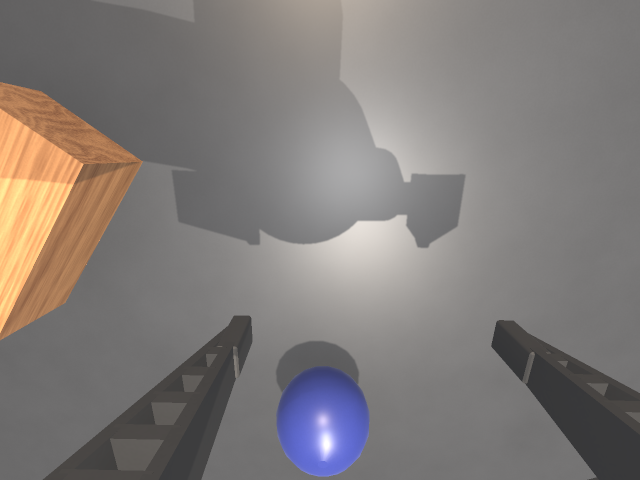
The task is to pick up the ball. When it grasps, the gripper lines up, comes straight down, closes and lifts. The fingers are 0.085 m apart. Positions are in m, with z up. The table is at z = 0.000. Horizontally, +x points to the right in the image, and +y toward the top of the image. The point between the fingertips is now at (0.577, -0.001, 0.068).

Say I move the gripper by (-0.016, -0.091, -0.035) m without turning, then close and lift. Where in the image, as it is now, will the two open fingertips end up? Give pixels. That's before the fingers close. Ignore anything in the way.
(249, 431) and (399, 434)

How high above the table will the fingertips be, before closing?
0.033 m

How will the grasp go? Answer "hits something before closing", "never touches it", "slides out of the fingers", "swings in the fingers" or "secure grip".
secure grip
